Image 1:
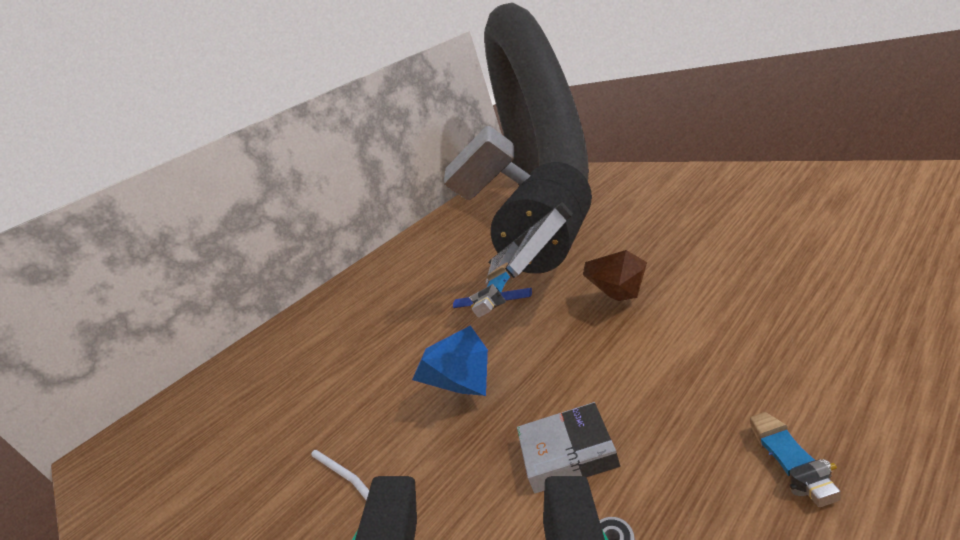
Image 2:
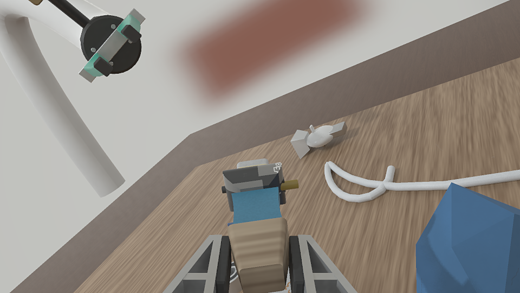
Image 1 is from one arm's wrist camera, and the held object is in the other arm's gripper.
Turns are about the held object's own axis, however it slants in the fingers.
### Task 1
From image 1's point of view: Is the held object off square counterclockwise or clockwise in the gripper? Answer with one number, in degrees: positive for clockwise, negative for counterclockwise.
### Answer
7.6
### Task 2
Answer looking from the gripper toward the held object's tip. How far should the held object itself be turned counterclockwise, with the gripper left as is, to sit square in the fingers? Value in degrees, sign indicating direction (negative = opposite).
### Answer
-7.6
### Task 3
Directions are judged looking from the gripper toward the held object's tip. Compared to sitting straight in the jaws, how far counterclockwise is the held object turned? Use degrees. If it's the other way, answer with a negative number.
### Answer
7.6
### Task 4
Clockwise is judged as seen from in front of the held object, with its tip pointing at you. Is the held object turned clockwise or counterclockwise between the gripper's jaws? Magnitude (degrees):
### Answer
7.6° clockwise
